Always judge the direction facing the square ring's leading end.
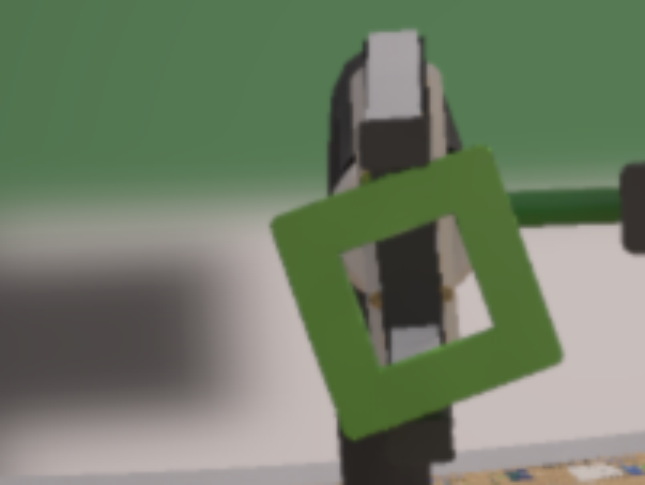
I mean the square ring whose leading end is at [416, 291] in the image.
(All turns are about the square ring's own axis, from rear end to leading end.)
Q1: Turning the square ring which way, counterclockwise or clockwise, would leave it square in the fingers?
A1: clockwise
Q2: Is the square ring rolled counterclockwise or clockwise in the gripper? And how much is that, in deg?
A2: 15° counterclockwise
